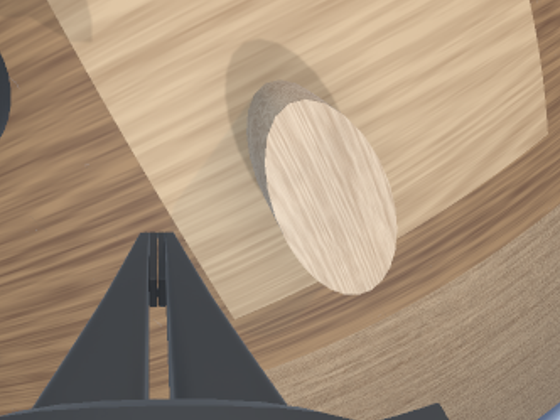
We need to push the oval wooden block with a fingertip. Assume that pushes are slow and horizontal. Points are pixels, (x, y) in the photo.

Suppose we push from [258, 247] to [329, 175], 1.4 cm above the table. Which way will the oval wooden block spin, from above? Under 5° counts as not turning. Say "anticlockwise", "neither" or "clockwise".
neither
